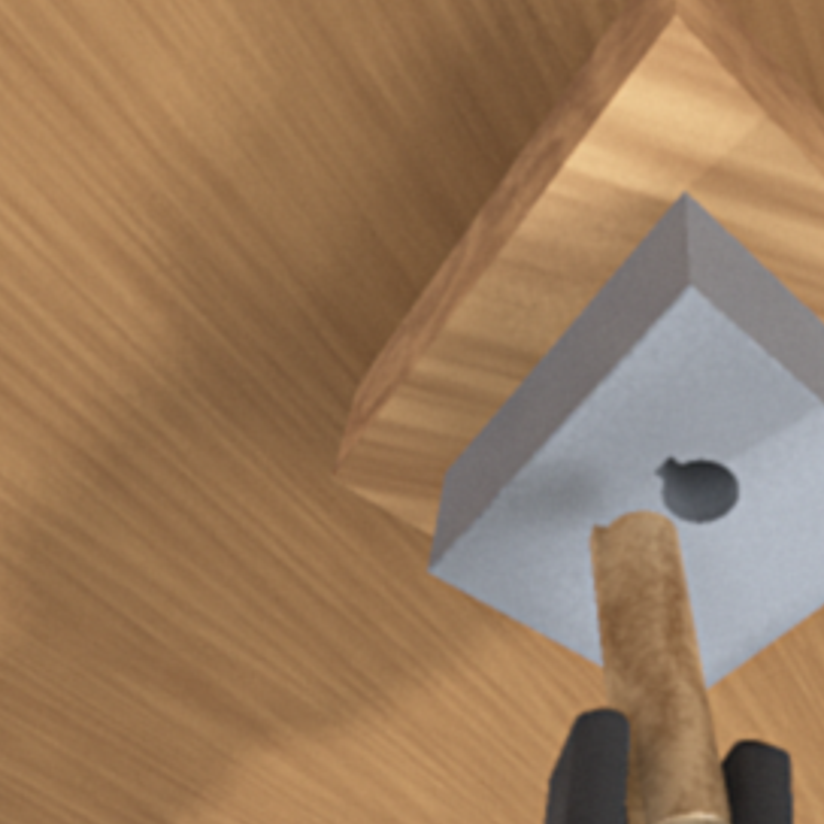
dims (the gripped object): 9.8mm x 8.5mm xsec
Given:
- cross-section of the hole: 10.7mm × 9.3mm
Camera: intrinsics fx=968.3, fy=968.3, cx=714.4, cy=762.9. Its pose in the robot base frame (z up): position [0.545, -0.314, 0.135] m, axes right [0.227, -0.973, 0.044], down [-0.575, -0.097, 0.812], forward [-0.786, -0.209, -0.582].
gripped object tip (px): [640, 539]
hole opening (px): [700, 492]
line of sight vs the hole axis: 38.8°
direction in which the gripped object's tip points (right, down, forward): [-0.15, -0.82, 0.55]
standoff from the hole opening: 10 mm
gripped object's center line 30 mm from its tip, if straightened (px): [640, 758]
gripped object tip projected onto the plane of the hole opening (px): [640, 482]
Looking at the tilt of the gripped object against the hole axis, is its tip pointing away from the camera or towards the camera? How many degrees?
towards, 1.8°
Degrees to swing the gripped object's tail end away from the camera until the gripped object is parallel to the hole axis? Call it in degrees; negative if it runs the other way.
-1.8
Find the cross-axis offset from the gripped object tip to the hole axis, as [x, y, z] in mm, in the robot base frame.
[0.0, -7.2, 0.0]
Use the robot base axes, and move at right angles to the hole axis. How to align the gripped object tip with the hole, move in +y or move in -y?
-y
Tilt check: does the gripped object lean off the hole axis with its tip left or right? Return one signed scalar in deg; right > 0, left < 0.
-6.0
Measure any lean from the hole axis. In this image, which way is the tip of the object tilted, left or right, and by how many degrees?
Left, 6.0 degrees
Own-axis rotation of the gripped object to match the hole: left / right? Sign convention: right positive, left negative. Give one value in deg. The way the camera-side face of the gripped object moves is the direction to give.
23.0
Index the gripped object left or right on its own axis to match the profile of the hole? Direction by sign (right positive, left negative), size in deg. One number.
23.0
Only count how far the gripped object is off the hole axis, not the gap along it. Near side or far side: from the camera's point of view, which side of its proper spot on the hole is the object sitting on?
Near side
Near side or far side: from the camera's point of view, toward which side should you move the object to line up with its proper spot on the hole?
Far side
